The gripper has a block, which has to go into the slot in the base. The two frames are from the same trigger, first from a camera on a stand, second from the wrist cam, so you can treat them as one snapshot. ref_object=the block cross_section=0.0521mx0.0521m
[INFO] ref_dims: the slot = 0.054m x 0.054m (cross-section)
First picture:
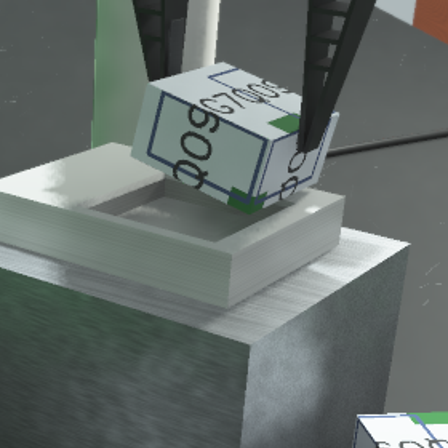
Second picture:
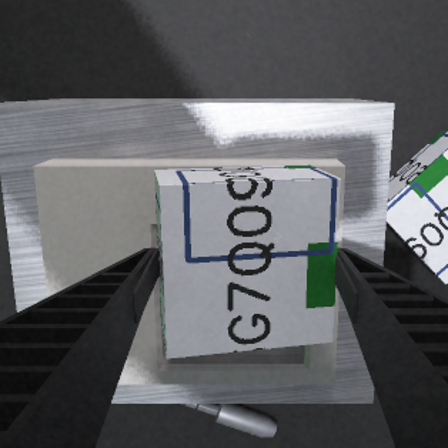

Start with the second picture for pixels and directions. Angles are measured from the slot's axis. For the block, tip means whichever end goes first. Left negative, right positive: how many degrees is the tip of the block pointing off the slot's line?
-12°
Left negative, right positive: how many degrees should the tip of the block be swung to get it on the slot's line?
12°
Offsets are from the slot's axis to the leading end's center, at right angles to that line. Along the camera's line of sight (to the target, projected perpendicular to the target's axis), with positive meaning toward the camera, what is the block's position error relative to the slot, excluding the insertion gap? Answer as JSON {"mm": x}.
{"mm": 24.0}
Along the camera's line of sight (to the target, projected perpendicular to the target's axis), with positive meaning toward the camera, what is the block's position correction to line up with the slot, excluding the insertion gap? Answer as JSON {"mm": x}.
{"mm": -24.0}
